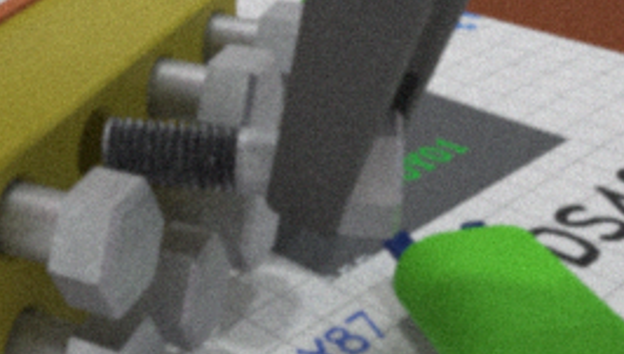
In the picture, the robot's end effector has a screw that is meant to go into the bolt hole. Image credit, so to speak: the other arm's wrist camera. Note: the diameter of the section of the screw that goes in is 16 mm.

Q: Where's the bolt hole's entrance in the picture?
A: (97, 145)
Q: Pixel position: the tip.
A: (108, 148)
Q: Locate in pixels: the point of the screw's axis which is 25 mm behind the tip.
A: (213, 157)
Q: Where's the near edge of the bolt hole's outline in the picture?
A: (82, 142)
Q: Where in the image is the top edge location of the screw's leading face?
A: (110, 118)
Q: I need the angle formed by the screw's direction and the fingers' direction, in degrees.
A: 76 degrees
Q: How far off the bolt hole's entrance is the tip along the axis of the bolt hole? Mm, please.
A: 3 mm
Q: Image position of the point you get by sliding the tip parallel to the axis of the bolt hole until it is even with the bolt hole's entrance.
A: (97, 146)
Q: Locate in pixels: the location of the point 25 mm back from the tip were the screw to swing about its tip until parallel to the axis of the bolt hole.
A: (205, 170)
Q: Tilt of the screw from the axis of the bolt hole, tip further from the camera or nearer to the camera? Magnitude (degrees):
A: Nearer, 13 degrees
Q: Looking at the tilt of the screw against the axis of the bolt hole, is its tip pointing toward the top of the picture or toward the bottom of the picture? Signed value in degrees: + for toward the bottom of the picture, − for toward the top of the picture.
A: 7
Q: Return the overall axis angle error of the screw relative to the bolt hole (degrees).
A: 15 degrees
